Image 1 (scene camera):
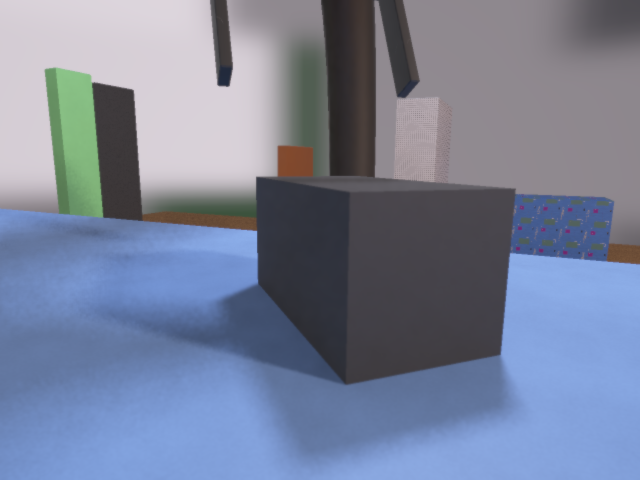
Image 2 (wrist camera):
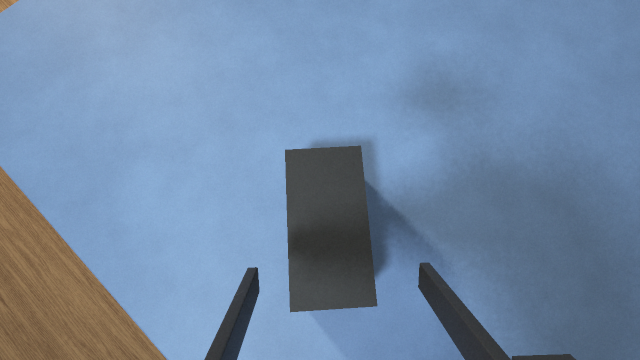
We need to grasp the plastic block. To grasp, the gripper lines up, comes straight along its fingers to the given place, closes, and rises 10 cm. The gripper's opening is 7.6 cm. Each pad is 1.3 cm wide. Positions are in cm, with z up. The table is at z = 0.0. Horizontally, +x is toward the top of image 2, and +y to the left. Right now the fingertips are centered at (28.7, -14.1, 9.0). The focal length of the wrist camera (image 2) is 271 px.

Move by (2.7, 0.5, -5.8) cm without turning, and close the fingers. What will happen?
It's held firmly, and lifts cleanly.

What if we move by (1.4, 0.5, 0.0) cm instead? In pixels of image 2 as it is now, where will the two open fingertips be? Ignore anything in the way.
(250, 249) and (405, 245)

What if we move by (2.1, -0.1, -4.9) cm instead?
(277, 238) and (390, 235)

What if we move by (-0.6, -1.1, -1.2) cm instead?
(285, 289) and (432, 285)

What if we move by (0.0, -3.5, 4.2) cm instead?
(339, 294) and (569, 287)
